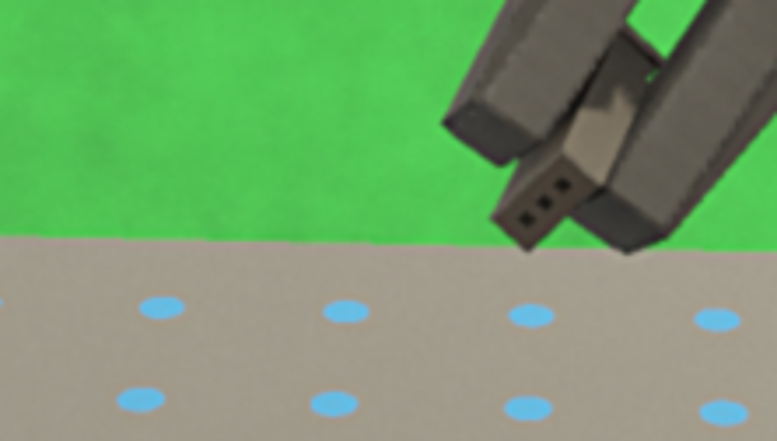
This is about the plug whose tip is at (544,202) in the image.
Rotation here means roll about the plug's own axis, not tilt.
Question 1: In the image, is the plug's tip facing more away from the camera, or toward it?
toward

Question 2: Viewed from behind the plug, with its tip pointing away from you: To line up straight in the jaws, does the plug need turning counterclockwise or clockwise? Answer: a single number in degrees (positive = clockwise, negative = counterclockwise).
8

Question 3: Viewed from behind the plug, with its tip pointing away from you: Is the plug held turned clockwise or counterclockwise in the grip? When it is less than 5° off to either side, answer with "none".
counterclockwise
